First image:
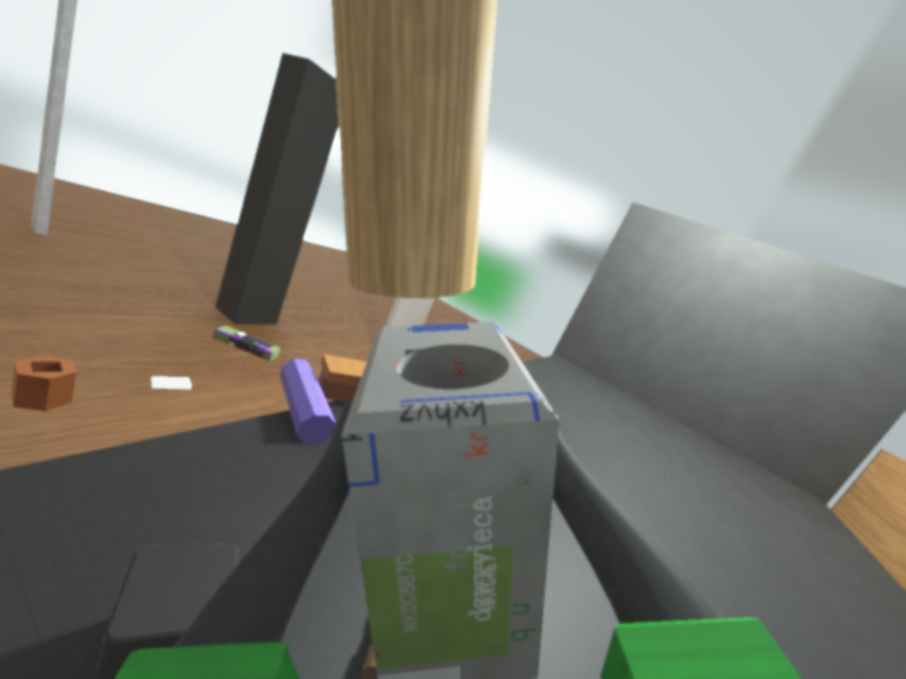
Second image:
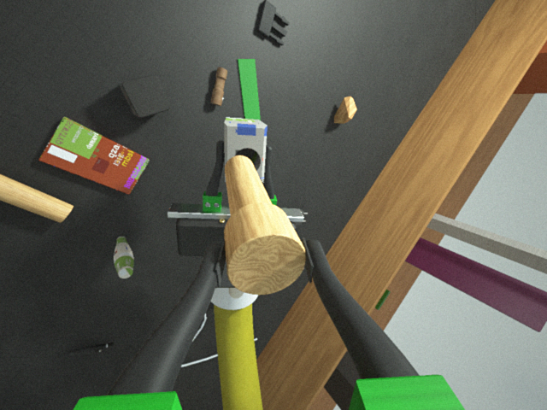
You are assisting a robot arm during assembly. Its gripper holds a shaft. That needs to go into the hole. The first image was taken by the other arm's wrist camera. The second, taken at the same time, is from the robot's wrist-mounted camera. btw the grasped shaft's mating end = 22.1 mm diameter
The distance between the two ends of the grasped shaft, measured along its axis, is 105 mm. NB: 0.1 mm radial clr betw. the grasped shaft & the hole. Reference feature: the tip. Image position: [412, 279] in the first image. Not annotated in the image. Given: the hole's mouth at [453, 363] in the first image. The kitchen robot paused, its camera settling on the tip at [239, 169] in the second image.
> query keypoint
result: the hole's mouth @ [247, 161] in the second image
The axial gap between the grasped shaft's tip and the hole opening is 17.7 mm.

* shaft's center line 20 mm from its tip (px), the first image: [413, 154]
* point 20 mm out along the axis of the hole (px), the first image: [450, 263]
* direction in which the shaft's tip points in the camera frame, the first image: [-0.05, 0.92, 0.40]
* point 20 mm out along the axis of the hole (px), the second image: [248, 167]
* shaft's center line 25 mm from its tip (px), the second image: [243, 182]
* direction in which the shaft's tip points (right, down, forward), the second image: [-0.23, -0.47, 0.85]
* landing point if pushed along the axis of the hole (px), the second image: [238, 164]
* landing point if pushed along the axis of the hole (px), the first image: [418, 370]
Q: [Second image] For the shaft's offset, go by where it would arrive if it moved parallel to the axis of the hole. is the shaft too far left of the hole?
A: yes
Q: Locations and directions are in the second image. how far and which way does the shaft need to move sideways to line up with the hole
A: 7 mm right
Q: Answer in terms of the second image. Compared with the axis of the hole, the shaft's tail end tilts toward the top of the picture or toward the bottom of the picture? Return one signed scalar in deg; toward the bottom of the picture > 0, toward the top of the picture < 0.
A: 4
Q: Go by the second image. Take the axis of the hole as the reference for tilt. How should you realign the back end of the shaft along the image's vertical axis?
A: Tilt it up
